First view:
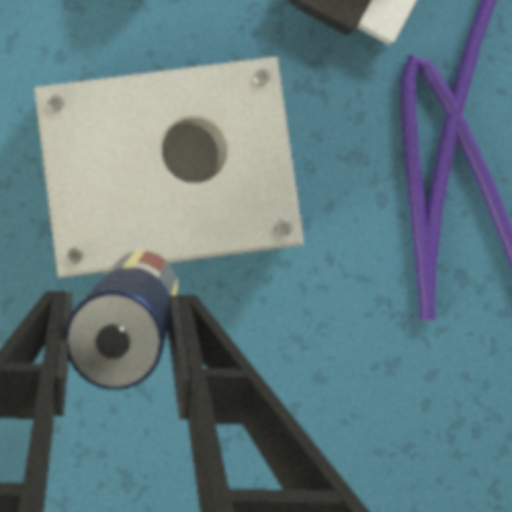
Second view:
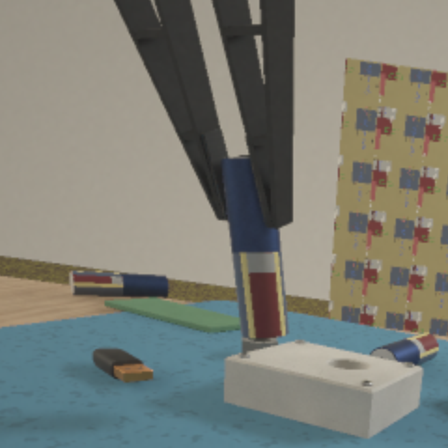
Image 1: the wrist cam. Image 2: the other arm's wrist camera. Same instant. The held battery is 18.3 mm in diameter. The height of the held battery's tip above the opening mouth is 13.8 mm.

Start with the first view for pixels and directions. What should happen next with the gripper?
Swing the held battery's rear end 8 degrees to the right and 3 degrees toward the top of the picture, pivoting on its tip. Shift the held battery 15.6 mm to the right and 36.4 mm toward the top of the picture. Then guide it straight in.
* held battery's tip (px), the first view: [142, 284]
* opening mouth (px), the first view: [194, 150]
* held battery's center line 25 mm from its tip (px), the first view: [133, 301]
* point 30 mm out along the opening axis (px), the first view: [208, 142]
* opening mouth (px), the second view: [348, 363]
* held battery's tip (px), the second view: [265, 335]
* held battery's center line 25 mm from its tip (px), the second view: [258, 271]
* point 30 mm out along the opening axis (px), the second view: [354, 297]
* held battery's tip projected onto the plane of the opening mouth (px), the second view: [264, 368]
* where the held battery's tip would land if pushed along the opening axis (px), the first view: [140, 279]
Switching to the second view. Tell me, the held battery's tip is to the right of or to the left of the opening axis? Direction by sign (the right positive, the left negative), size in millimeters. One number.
-35.0
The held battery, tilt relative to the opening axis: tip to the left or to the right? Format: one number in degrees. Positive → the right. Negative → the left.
8
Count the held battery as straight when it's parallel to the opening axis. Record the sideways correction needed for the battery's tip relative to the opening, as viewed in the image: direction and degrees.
Left, 8°
